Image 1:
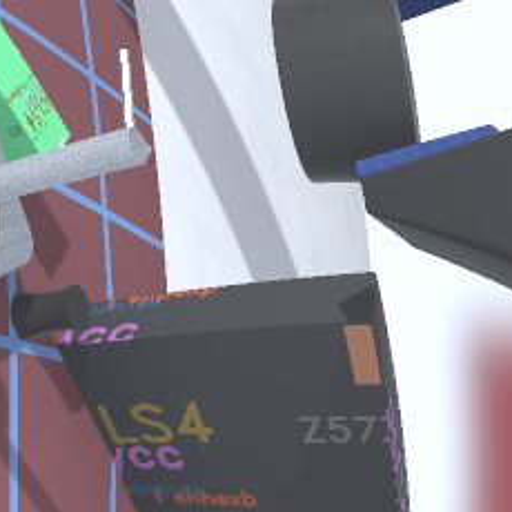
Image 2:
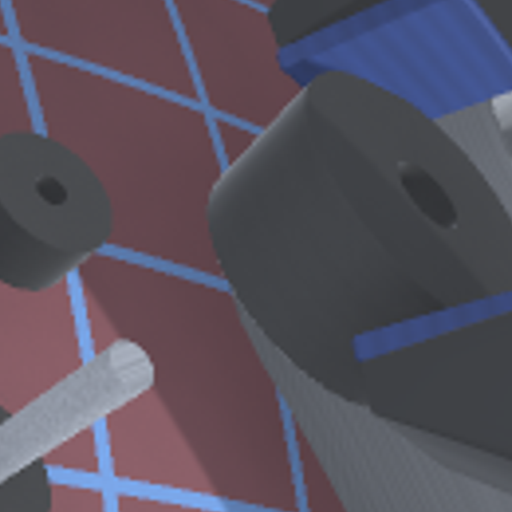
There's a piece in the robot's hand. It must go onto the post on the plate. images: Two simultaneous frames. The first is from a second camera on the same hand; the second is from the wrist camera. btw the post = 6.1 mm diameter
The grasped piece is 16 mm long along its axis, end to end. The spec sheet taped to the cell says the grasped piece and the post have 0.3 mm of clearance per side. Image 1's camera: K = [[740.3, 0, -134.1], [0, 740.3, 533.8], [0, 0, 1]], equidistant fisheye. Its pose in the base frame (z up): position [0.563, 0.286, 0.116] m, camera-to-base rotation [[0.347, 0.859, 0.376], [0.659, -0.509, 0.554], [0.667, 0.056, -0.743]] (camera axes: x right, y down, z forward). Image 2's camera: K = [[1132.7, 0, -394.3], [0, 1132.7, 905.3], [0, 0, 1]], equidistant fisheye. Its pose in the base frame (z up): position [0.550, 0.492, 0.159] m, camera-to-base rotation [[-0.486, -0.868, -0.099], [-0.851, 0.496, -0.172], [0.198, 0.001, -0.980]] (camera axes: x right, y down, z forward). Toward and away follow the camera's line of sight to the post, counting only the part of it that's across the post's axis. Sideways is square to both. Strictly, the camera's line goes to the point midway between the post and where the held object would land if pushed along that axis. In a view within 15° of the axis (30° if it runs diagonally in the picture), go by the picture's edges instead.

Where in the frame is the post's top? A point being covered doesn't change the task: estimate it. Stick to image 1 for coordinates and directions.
(138,145)
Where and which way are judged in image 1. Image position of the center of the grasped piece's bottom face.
(298,87)
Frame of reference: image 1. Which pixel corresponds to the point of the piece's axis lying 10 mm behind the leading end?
(369,83)
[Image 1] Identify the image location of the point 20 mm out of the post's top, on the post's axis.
(259,117)
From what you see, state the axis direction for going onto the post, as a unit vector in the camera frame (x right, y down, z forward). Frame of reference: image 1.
[-0.67, -0.06, 0.74]
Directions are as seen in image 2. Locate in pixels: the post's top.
(132,365)
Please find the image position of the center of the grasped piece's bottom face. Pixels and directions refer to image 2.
(321,284)
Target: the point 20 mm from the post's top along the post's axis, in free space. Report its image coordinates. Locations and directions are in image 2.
(248,289)
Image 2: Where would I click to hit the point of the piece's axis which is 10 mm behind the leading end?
(387,229)
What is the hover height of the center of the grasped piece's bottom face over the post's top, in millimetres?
27 mm
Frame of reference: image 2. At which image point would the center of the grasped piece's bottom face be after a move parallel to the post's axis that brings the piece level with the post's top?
(154,386)
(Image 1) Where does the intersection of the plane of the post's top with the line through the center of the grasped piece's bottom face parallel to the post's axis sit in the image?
(128,127)
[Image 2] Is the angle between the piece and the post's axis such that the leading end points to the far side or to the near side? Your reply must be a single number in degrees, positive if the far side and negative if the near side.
0
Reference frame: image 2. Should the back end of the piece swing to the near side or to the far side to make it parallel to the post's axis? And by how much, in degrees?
0°
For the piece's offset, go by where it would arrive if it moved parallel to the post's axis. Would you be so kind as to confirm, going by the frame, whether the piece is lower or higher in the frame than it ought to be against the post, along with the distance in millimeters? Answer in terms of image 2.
Lower, 3 mm
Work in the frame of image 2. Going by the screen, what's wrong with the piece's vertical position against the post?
It's low
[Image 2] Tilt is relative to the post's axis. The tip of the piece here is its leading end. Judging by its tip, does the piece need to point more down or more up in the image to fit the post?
up
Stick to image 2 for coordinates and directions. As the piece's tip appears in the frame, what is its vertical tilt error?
Tip tilted down
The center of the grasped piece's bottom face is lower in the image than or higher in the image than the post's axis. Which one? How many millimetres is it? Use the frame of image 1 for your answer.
Higher, 3 mm
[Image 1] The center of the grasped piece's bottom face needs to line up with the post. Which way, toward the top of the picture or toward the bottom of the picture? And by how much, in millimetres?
Down, 3 mm
